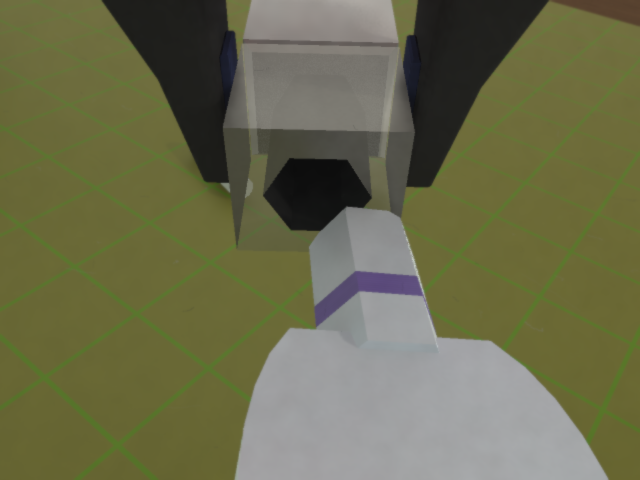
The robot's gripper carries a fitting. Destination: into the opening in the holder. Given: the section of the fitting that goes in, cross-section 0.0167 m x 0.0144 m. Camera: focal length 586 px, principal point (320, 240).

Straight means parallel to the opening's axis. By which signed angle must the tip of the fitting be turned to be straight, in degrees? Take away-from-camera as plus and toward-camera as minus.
-4°
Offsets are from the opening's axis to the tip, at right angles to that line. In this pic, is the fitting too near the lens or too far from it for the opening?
Too far
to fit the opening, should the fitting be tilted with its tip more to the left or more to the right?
right
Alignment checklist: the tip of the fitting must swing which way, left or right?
right
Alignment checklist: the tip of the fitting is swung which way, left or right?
left
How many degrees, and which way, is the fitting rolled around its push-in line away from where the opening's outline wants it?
9° clockwise.
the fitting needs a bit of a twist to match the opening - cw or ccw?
ccw
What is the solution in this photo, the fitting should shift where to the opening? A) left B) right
A
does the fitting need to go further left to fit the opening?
yes
